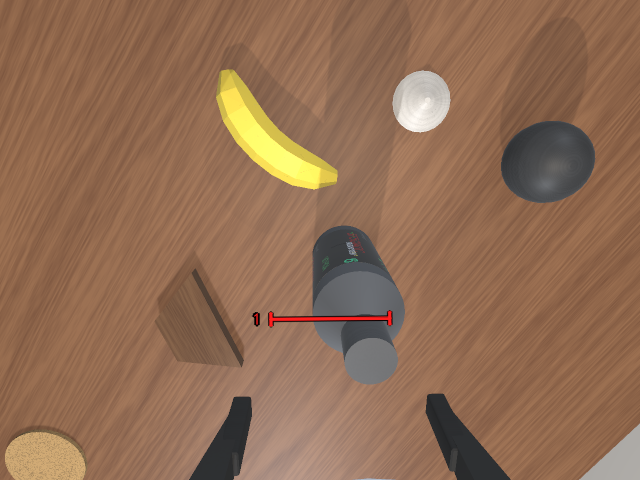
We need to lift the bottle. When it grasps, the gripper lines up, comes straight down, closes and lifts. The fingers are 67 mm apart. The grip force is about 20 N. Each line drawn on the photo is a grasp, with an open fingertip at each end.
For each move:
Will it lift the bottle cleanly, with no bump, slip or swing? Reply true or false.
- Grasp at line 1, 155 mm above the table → false
